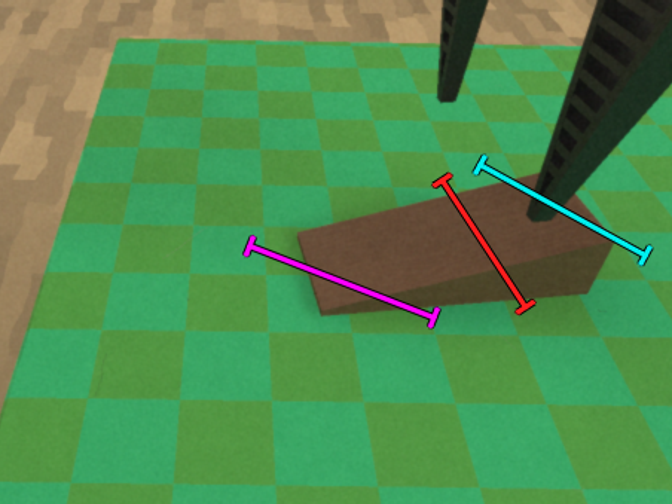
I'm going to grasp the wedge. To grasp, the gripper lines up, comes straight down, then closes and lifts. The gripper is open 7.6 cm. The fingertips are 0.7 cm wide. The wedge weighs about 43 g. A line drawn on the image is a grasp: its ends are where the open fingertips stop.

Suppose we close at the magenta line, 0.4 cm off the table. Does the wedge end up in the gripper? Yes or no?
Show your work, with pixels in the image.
Open fingertips: (249, 246) and (433, 317)
Way in: clear.
The fingers overlap it by 0.6 cm from their tips.
They meet a corner or a slope.
That's too steep for friction to hold.
Answer: No
